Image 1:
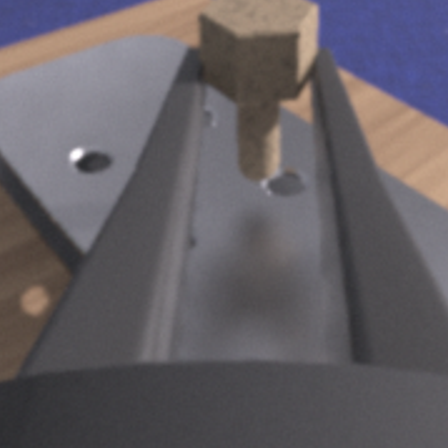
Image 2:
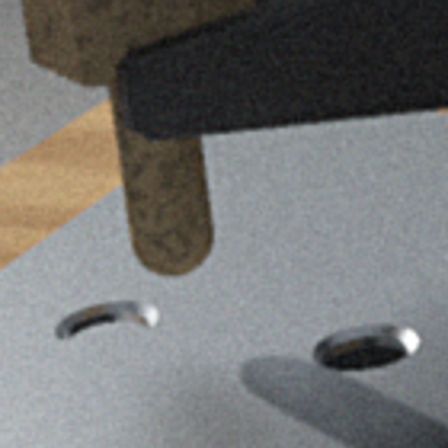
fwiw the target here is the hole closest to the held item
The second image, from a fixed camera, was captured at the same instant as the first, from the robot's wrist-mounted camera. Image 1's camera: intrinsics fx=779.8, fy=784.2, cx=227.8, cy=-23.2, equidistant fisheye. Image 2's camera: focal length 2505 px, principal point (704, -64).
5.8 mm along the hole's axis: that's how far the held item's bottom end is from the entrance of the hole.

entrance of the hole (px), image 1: (285, 180)
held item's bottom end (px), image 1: (257, 177)
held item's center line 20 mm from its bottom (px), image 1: (258, 93)
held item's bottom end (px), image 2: (177, 272)
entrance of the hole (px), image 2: (106, 323)
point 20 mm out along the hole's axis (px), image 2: (78, 138)
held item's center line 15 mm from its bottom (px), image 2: (157, 132)
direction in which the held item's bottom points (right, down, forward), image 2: [0.07, 0.95, 0.29]
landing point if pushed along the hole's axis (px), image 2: (184, 325)
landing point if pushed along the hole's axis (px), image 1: (257, 199)
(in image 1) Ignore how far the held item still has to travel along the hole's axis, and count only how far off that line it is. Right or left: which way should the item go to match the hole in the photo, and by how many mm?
Right, 5.7 mm
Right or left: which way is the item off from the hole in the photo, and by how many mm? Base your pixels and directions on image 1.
Left, 5.7 mm
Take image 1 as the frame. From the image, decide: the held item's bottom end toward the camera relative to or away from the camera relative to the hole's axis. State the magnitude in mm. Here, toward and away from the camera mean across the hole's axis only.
6.4 mm toward
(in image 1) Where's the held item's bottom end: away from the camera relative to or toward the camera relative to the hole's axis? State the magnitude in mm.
6.4 mm toward
